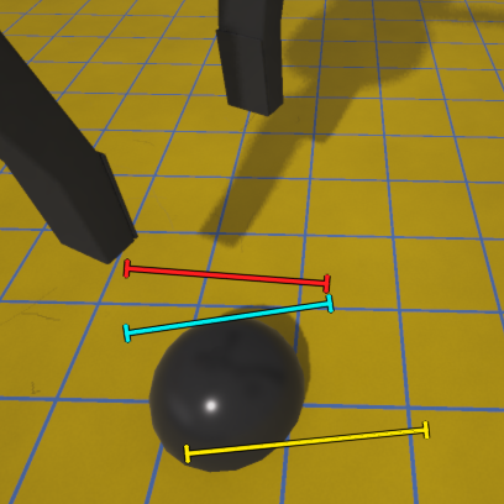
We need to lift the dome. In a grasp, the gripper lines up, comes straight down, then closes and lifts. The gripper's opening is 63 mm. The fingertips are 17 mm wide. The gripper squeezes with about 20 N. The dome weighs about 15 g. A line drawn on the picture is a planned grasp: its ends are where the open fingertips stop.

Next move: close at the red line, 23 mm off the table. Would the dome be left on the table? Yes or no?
Yes
